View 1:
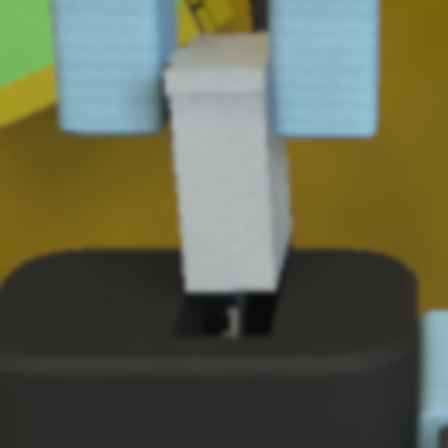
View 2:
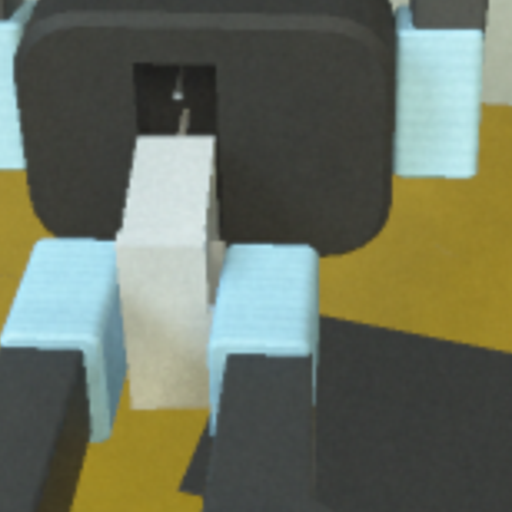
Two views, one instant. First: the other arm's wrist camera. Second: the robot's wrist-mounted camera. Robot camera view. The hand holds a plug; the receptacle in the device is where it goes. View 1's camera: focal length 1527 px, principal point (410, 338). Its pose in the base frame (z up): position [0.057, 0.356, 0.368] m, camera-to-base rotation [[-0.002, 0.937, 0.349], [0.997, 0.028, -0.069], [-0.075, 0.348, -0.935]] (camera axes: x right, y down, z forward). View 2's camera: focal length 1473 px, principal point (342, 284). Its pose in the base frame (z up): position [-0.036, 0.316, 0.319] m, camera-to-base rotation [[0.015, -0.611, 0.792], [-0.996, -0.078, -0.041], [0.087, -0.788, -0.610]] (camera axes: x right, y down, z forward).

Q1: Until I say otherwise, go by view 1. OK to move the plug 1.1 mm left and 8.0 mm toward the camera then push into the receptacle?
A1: Not yet. Swing the plug's tail end 3° toward the camera, pivoting on its leading end. Then make that move, and slide it straight in.
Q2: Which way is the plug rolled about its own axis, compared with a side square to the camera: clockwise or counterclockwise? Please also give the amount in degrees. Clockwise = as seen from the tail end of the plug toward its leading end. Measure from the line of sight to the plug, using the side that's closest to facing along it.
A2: Clockwise, 7°
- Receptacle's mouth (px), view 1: (233, 295)
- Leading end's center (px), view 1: (242, 261)
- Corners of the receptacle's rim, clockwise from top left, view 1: (200, 259), (288, 259), (270, 336), (170, 336)
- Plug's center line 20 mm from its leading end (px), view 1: (228, 67)
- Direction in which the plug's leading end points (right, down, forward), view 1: [0.03, 0.94, 0.34]
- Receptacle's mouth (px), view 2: (179, 149)
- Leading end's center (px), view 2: (181, 211)
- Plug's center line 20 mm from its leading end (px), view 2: (167, 320)
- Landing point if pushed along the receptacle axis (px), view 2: (181, 208)
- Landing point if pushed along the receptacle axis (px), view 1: (242, 267)
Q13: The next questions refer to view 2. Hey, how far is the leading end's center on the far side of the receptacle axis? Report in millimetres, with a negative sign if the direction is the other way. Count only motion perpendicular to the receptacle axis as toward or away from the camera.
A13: 7.9
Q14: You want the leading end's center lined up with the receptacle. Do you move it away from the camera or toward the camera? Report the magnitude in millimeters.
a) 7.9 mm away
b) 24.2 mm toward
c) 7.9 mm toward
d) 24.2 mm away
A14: c
